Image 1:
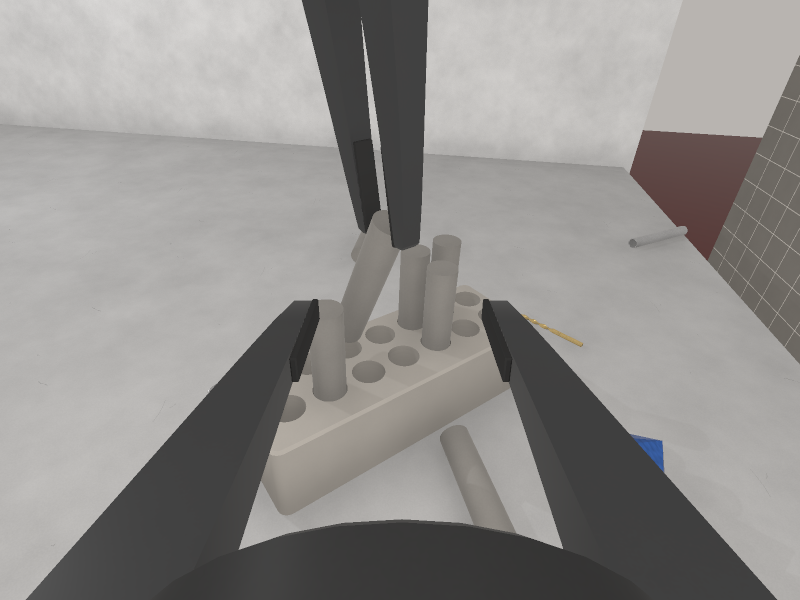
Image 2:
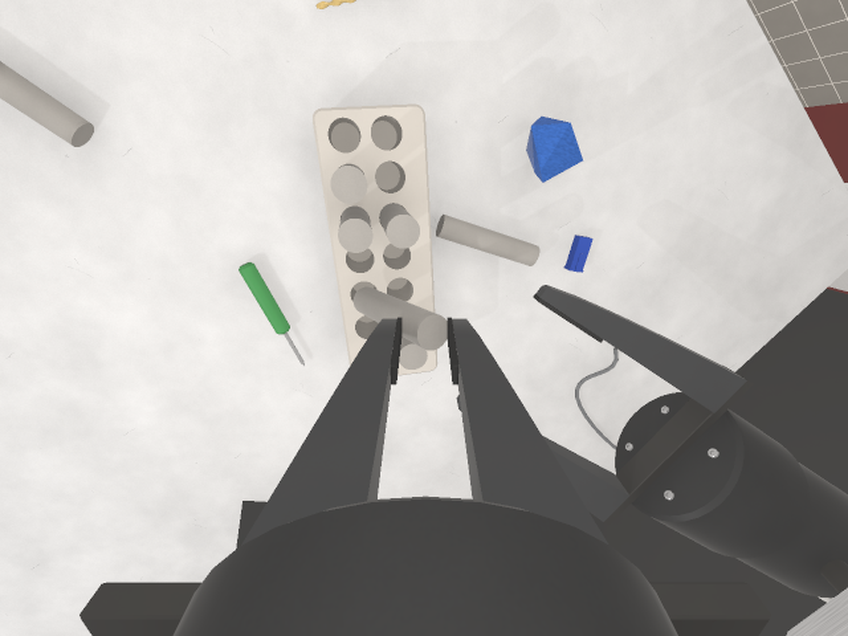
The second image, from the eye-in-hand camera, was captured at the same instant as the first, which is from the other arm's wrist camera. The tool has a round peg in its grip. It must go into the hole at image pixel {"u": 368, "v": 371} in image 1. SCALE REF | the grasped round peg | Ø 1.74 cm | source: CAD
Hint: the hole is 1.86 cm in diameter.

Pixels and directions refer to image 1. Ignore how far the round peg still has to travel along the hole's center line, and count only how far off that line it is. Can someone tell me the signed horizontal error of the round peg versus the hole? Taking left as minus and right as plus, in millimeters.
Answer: -11.7 mm
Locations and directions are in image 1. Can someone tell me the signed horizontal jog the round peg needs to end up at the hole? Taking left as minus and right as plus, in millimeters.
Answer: +11.7 mm
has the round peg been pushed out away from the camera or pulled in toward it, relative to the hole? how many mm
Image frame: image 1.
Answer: pushed out away from the camera, 20.4 mm
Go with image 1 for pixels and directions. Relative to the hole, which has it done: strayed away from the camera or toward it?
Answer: away
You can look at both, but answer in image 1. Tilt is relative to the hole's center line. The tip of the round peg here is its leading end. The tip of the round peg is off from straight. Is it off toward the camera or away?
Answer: away
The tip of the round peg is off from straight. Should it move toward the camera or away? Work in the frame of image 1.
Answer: toward
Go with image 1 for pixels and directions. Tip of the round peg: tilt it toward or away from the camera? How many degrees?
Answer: Toward, 16°
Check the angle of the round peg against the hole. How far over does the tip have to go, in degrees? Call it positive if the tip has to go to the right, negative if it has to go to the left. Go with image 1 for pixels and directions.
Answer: +15°
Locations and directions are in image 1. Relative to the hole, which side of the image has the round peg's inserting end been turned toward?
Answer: Left
